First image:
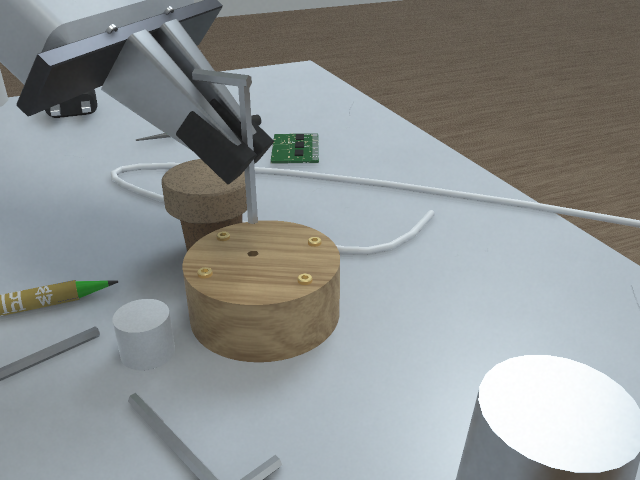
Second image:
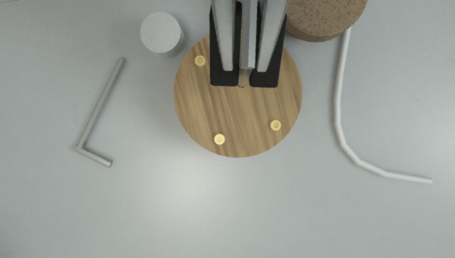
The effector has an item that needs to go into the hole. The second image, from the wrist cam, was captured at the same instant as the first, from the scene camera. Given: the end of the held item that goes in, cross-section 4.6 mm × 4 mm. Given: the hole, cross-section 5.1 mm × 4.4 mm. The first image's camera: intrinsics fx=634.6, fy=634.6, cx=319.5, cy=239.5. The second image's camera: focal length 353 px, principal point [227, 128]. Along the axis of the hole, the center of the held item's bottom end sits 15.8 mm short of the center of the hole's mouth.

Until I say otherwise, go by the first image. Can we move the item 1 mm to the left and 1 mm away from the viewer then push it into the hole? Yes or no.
No. Roll the item 16 deg anticlockwise, as seen from its rear end. Then make that move, and push it straight in.
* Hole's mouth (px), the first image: [252, 253]
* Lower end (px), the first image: [253, 221]
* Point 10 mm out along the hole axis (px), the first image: [251, 233]
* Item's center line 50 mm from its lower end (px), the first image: [244, 102]
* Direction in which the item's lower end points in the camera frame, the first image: [0.01, 0.86, 0.51]
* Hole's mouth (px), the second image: [241, 83]
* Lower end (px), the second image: [241, 82]
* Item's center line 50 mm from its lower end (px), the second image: [246, 64]
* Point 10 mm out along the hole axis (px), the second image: [242, 80]
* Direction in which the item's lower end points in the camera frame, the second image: [0.01, -0.02, 1.00]
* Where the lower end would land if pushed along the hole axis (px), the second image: [240, 85]
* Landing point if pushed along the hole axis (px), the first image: [255, 255]

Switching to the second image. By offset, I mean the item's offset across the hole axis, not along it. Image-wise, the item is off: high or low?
Low

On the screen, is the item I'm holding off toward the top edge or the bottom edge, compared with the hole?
bottom
